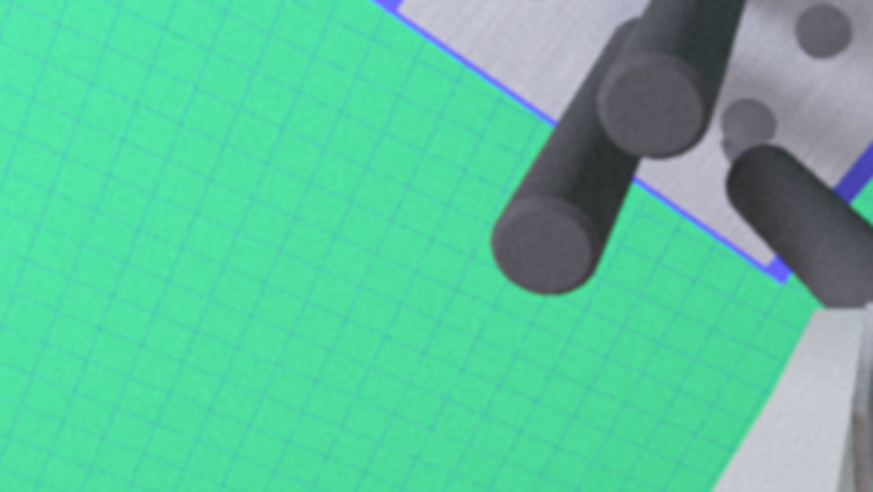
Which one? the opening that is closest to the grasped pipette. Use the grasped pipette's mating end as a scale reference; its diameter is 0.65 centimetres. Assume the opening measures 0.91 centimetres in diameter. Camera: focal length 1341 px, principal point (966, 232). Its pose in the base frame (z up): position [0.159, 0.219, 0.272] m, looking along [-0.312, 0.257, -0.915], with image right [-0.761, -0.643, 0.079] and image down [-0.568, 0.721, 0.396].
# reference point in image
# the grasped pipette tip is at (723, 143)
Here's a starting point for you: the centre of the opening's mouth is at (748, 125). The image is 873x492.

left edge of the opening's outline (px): (720, 118)
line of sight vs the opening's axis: 19°
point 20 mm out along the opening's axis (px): (739, 169)
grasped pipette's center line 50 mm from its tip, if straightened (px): (686, 286)
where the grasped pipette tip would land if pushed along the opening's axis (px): (729, 118)
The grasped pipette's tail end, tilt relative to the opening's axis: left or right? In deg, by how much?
right, 21°
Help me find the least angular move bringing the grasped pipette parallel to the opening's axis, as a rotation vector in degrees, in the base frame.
[-15, 17, 0]
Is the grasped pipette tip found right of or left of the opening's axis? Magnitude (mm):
left, 3.2 mm
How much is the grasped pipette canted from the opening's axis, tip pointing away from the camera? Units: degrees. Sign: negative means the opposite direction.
7
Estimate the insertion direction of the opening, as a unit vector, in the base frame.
[0.00, 0.00, -1.00]
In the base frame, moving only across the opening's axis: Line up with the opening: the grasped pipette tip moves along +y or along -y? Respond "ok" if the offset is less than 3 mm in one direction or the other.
ok
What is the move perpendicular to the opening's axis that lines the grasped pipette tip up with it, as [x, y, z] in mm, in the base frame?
[-3.1, -0.9, 0.0]
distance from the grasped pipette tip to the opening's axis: 3.2 mm
